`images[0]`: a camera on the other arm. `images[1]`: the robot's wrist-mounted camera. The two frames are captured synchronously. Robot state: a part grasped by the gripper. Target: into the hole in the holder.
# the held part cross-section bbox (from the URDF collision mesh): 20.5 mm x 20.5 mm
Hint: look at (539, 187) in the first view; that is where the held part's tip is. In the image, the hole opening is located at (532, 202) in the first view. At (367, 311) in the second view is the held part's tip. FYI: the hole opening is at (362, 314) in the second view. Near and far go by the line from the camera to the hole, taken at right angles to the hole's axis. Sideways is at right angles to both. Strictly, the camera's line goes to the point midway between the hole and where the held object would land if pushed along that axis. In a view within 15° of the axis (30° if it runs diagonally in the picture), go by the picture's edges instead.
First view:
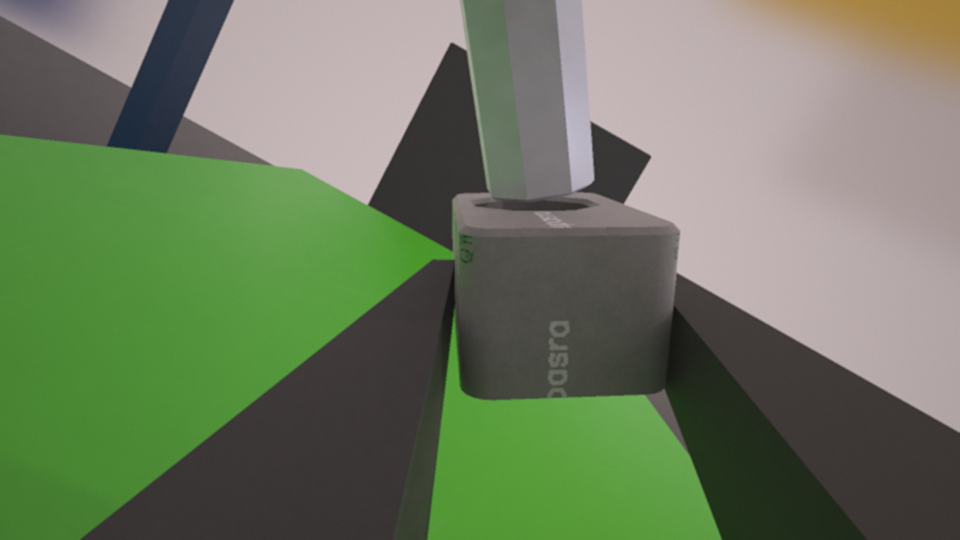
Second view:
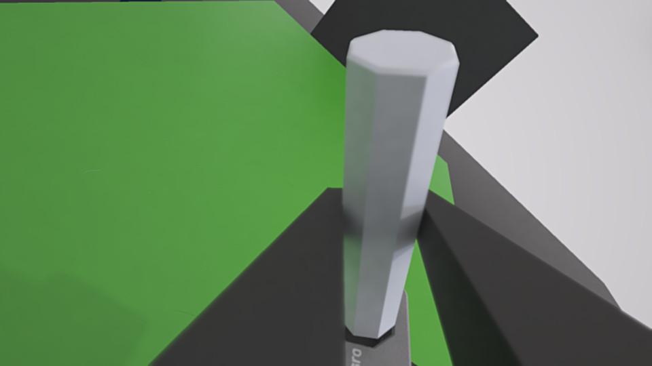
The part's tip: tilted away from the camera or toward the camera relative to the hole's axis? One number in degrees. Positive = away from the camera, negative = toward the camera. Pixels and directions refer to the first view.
9.1
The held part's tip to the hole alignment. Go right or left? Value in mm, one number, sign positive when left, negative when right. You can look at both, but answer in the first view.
1.2
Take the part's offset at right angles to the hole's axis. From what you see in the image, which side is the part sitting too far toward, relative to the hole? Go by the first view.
The right
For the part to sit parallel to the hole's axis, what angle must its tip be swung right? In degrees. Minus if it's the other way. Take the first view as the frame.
-7.7
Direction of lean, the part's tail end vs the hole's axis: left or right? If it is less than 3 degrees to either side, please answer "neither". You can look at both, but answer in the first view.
left
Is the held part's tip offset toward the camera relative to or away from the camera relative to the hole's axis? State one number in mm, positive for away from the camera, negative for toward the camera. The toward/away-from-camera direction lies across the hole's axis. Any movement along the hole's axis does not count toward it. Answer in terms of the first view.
-0.1
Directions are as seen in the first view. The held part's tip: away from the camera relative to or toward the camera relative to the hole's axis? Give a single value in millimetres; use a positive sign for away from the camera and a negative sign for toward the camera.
-0.1
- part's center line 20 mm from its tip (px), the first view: (528, 85)
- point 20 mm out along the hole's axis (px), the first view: (535, 101)
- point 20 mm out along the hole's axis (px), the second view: (375, 281)
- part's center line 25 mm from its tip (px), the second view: (372, 273)
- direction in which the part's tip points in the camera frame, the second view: [0.01, 0.75, 0.66]
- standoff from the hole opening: 3.0 mm
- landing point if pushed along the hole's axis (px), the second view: (365, 316)
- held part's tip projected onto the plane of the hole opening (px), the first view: (538, 202)
